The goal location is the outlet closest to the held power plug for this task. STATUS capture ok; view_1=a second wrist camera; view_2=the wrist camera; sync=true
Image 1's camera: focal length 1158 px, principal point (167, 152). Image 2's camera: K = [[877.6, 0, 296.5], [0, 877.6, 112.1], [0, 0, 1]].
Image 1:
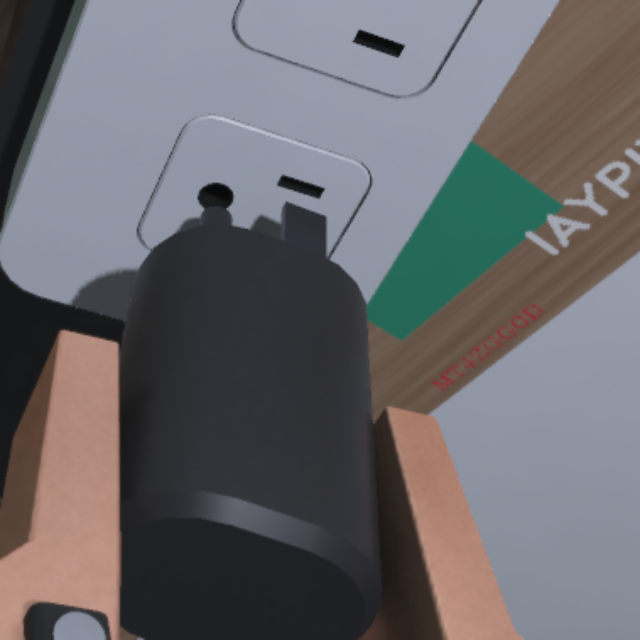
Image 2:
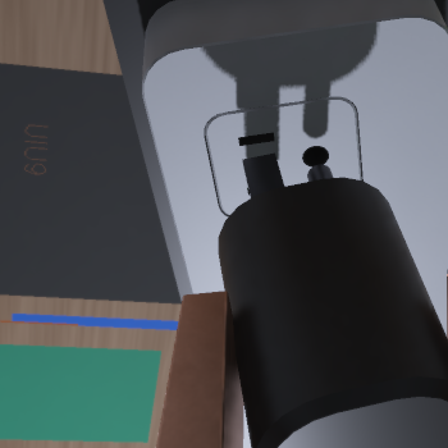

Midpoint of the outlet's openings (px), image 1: (252, 208)
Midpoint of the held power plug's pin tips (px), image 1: (253, 231)
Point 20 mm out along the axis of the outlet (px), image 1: (257, 299)
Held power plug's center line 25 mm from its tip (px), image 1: (245, 350)
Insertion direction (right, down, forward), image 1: [0.02, -0.57, 0.82]
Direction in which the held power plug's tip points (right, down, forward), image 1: [0.11, -0.55, 0.83]
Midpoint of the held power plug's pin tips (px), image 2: (289, 178)
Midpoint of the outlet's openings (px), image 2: (286, 160)
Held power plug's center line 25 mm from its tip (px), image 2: (315, 268)
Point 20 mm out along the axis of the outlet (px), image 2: (296, 229)
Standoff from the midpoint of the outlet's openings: 5.5 mm
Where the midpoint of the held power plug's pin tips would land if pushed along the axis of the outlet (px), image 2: (286, 161)
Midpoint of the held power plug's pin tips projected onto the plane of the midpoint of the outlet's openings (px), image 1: (252, 208)
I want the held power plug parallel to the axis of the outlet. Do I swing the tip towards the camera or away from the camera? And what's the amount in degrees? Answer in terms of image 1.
2 degrees towards
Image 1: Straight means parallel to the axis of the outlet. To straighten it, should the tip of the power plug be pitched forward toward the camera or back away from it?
The tip should be pitched forward toward the camera.
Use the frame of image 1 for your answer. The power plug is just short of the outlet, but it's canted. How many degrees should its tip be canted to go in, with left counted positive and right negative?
+5°
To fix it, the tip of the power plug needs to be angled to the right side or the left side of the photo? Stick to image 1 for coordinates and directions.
It needs to be angled to the left side.
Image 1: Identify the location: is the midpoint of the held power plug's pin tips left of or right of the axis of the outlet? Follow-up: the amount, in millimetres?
0.0 mm
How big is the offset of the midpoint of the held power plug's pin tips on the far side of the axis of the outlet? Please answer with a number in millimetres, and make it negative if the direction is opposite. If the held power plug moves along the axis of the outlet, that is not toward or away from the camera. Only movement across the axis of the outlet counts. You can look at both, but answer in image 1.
-0.1
